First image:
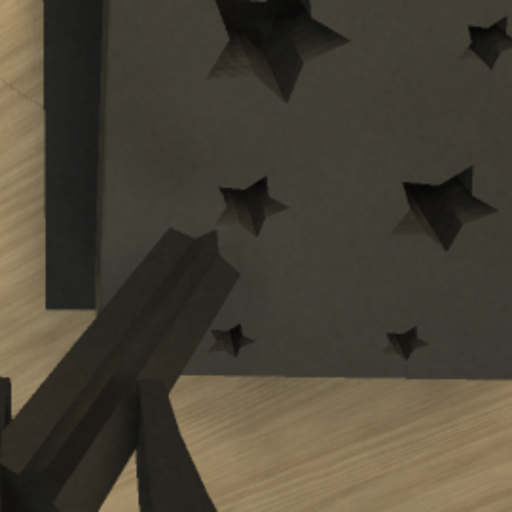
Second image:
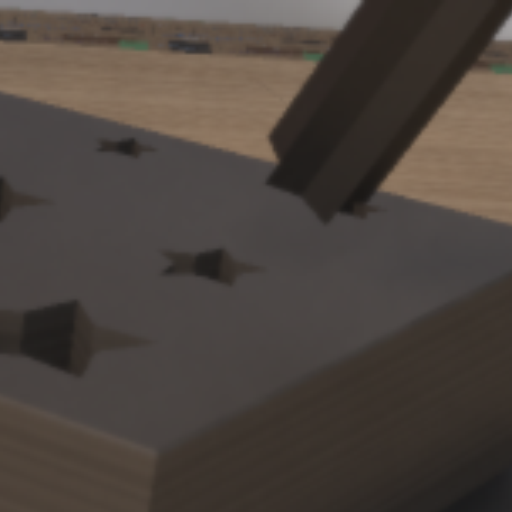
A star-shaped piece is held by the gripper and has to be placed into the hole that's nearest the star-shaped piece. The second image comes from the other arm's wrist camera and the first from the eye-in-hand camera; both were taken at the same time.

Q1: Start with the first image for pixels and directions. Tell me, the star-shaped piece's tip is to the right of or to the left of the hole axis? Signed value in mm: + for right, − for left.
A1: -11.6
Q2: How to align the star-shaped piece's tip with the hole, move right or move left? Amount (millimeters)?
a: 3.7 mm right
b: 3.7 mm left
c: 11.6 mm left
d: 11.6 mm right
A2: d
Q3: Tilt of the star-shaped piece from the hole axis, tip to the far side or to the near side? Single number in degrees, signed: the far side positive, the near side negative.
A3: 15
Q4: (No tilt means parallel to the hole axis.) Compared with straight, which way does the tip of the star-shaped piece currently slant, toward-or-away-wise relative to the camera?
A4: Away from the camera
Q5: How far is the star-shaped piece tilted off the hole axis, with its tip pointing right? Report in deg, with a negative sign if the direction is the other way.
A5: 26
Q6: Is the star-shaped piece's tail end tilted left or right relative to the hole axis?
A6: Left
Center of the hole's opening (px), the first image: (249, 207)
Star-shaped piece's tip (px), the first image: (199, 259)
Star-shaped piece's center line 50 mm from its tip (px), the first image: (63, 453)
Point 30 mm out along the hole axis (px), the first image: (283, 320)
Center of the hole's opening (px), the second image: (208, 265)
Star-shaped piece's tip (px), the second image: (310, 179)
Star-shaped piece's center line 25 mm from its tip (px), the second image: (426, 22)
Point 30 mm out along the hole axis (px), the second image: (245, 29)
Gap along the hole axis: 13.7 mm
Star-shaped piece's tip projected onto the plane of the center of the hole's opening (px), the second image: (291, 284)
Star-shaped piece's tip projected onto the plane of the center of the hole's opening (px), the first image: (190, 213)
